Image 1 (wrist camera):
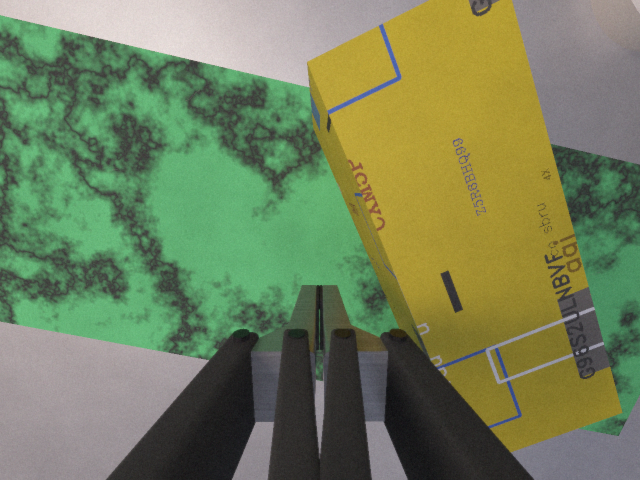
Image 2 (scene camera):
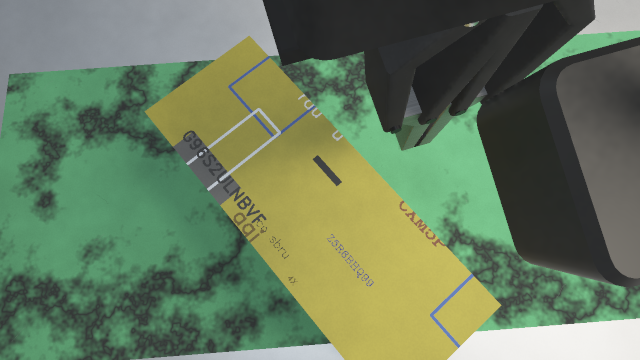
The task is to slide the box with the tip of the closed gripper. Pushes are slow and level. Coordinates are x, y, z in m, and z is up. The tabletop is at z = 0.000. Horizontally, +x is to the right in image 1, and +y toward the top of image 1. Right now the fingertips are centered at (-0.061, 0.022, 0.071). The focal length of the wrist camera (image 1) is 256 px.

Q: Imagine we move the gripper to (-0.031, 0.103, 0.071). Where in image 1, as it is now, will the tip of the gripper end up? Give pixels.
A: (394, 118)

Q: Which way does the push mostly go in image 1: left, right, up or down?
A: up

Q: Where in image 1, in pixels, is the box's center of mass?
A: (432, 238)

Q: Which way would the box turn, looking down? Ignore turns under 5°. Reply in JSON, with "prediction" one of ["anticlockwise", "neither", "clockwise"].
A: {"prediction": "clockwise"}
